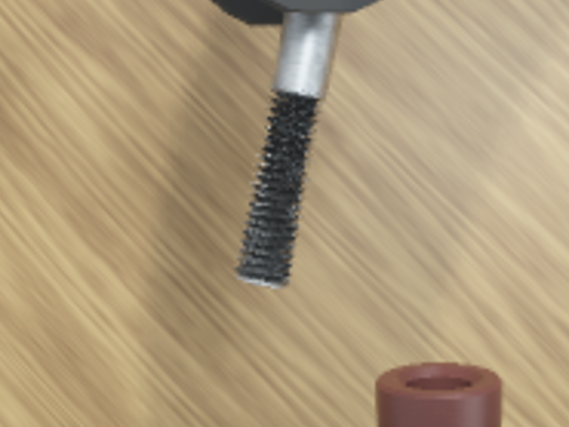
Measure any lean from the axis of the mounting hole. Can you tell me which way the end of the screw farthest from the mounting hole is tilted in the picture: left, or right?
Right
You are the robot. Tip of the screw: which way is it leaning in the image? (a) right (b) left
b
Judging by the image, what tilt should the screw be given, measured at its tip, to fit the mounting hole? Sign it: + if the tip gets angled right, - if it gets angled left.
12°
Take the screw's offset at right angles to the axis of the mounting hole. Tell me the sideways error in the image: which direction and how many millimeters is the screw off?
Left, 17.9 mm
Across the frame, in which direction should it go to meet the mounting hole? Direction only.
right
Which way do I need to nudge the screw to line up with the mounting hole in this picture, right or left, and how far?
Right, 17.9 mm
